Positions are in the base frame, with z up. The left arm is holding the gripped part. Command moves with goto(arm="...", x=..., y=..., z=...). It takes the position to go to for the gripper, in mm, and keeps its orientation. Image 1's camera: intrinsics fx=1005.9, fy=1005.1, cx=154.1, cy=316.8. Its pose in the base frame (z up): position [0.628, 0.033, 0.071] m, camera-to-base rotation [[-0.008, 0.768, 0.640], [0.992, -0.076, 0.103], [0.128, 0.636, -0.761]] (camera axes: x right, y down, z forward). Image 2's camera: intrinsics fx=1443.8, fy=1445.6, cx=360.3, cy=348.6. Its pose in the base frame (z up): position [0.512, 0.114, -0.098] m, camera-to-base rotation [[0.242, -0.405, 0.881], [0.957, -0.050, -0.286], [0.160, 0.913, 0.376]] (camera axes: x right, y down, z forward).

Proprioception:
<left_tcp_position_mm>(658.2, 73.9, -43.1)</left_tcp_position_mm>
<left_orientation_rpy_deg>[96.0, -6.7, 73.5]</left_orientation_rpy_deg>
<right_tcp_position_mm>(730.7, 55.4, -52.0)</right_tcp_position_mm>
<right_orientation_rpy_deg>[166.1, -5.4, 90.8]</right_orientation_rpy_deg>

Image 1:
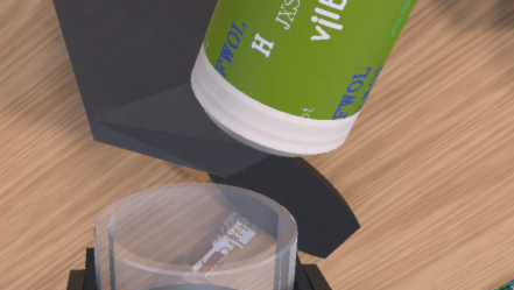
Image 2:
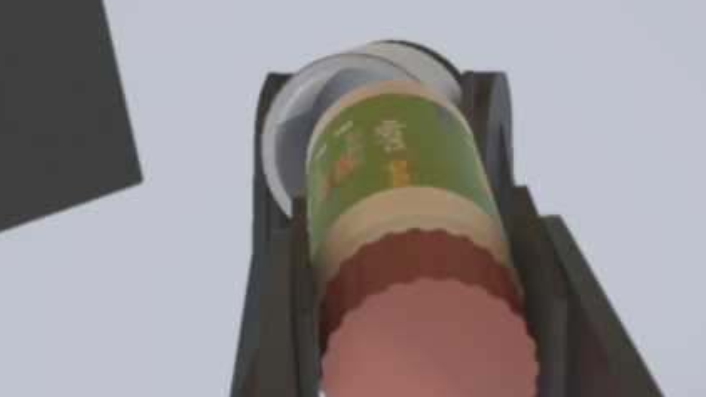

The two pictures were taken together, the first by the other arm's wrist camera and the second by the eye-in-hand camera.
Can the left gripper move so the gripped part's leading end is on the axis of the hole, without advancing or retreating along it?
goto(arm="left", x=658.1, y=64.4, z=-42.1)
